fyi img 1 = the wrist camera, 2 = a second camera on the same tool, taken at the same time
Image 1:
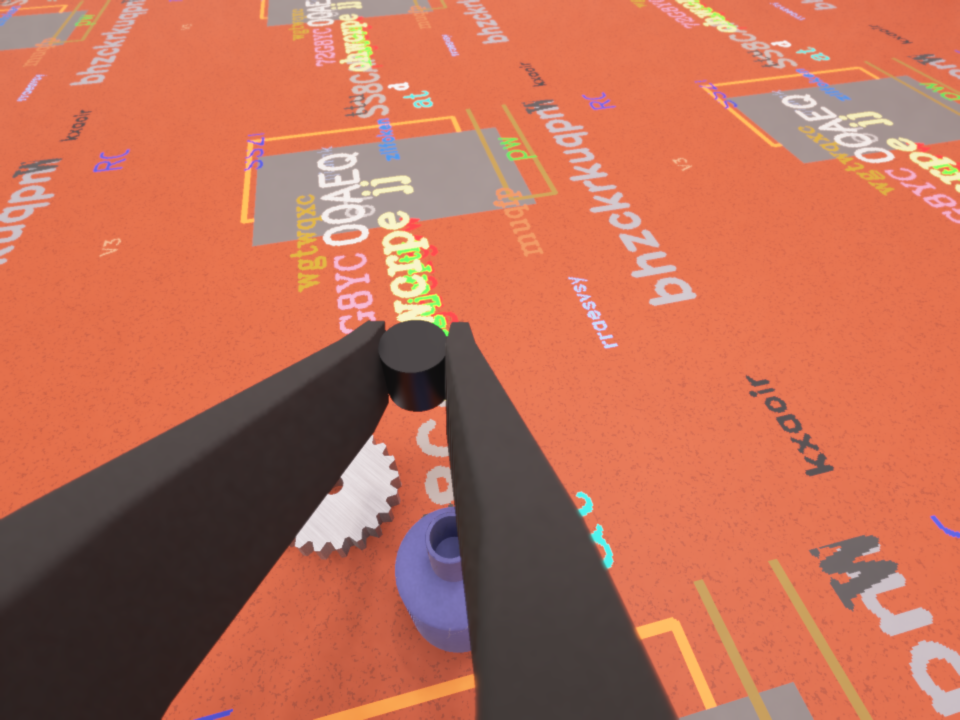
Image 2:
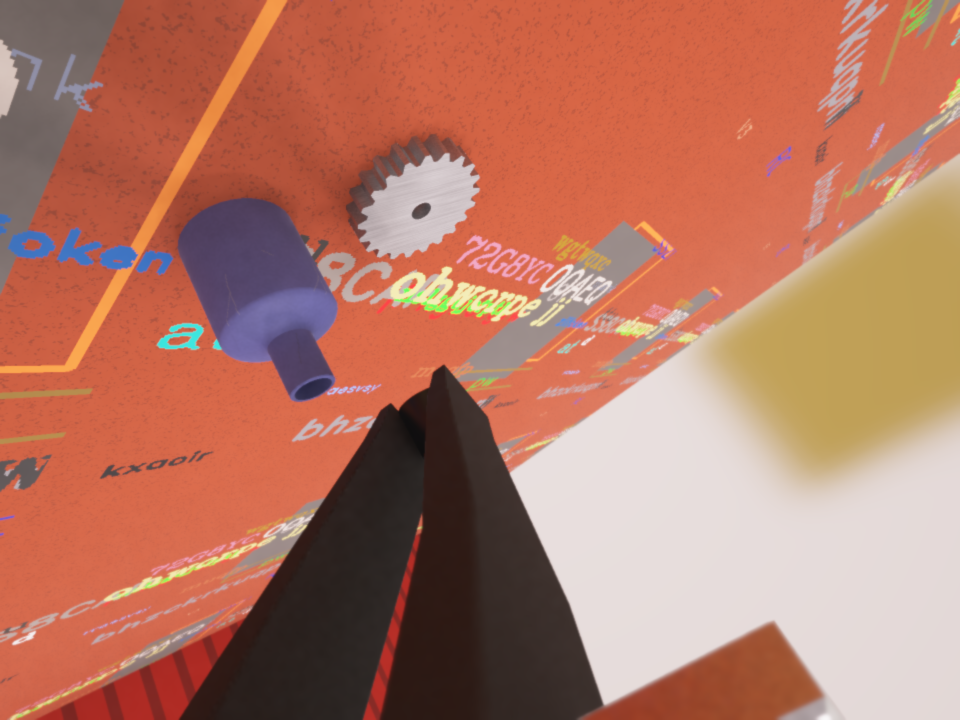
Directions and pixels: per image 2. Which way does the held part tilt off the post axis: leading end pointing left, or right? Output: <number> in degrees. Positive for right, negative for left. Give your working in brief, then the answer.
Leading end at x=421, y=399
10 mm back along its center line: x=437, y=427
If it were straight, that would be at x=437, y=427
The difference has a component of 0.3 px left
At about 3.39 px/mm, that's 0.3 / 3.39 = 0.1 mm
Its rear end leans asin(0.1 / 10) = 1° that way, so its leading end points right
Final answer: 1
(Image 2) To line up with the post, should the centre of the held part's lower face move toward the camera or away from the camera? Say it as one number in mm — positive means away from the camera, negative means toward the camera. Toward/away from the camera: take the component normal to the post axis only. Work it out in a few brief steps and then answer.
Image 2: leading end at x=421, y=399, post at x=313, y=389
Image 1: leading end at x=419, y=386, post at x=450, y=536
Let g be the gap along the axis, d the offset away from image 2's camera, and s the offset to the right in image 2
s ≈ 23.8 mm
In image 2 it looks 16.6 mm out along the axis: 0.91 g + 0.41 d - 0.04 s = 16.6
In image 1 it looks 37.2 mm out along the axis: 0.34 g + 0.76 d + 0.56 s = 37.2
Solving: g = 6.4 mm, d = 28.5 mm
Final answer: -28.5
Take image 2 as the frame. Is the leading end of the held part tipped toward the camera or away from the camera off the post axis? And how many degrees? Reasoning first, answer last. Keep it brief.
If it were straight, the held part would be seen about 73° from end-on
It's seen about 73° from end-on
Its rear end leans 73 - 73 = 0°
Final answer: 0°
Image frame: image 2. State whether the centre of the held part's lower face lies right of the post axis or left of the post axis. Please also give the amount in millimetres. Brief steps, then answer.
Leading end at x=421, y=399, post at x=313, y=389
Gap along the axis ≈ 6.5 mm
Pushed straight on, it lands at x=411, y=381
Its miss has a component of 88.6 px right
Scale that way ≈ 3.72 px/mm
Offset = 88.6 / 3.72 = 23.8 mm
Final answer: 23.8 mm right
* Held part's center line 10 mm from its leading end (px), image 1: x=416, y=361
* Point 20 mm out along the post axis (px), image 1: x=445, y=499
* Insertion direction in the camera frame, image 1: [0.01, 0.62, 0.78]
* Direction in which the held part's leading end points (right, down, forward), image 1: [0.00, 0.63, 0.78]
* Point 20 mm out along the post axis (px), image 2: x=349, y=460
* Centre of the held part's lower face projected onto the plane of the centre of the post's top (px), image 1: x=422, y=400
